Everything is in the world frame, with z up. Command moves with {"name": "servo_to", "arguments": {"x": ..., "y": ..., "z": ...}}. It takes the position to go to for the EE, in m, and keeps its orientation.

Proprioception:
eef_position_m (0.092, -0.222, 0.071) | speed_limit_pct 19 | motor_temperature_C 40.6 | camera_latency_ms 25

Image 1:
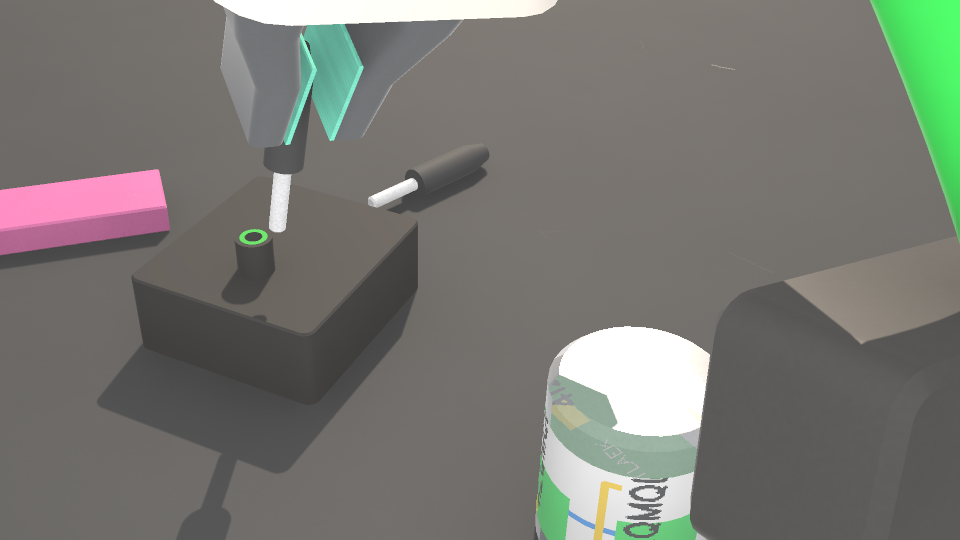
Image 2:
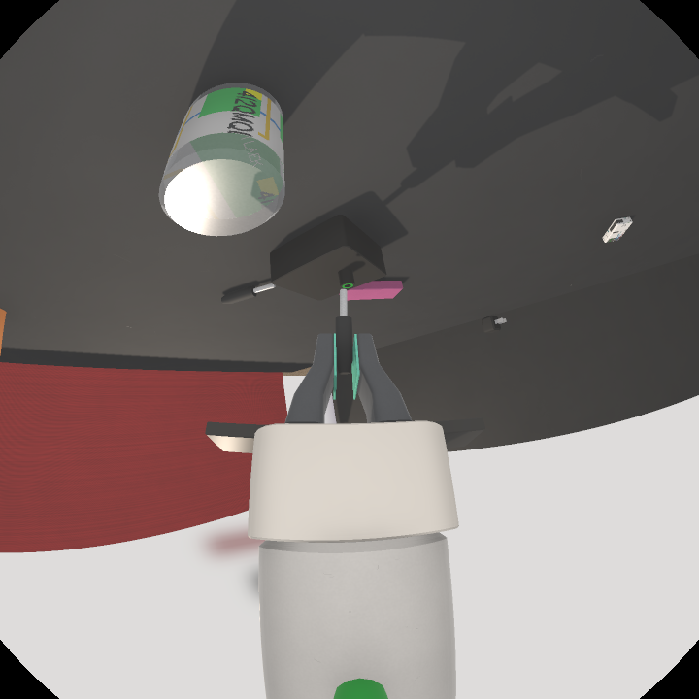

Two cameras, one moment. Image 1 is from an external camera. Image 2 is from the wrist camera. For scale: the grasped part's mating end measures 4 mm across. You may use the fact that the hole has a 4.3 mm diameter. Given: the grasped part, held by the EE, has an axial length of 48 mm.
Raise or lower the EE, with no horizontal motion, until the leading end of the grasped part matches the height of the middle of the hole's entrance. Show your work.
Now at (0.092, -0.222, 0.071)
Move by (0.000, 0.000, -0.005)
x: 0.092 + 0.000 = 0.092
y: -0.222 + 0.000 = -0.222
z: 0.071 - 0.005 = 0.066
=> {"name": "servo_to", "arguments": {"x": 0.092, "y": -0.222, "z": 0.066}}
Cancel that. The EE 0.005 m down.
{"name": "servo_to", "arguments": {"x": 0.092, "y": -0.222, "z": 0.066}}
